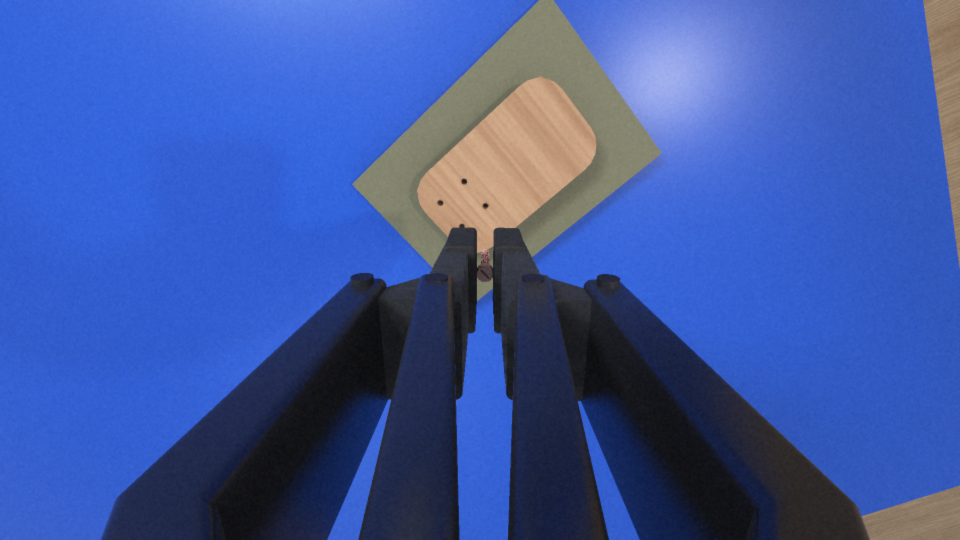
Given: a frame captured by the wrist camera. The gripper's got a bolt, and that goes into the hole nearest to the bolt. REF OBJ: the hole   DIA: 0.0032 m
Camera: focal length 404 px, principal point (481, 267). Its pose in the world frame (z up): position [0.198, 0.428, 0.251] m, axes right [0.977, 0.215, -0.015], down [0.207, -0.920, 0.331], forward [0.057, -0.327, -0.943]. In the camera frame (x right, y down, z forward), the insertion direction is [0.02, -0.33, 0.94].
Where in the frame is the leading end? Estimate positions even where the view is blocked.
(485, 252)
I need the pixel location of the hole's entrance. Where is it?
(485, 206)
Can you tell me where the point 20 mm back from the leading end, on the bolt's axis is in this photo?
(484, 271)
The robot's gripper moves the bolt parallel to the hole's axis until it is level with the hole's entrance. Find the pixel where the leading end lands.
(486, 209)
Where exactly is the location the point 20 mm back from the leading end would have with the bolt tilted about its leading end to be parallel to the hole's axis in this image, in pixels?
(485, 270)
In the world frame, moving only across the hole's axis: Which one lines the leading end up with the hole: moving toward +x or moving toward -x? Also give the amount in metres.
-x, 0.001 m
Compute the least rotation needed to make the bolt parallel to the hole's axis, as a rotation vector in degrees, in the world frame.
[-1, 0, 0]
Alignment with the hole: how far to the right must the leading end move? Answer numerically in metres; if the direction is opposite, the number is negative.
-0.001
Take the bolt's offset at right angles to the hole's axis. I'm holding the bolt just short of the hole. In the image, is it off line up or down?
down
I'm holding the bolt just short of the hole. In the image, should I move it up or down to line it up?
up
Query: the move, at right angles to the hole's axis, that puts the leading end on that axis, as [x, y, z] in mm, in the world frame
[-0.9, 1.7, 0.0]
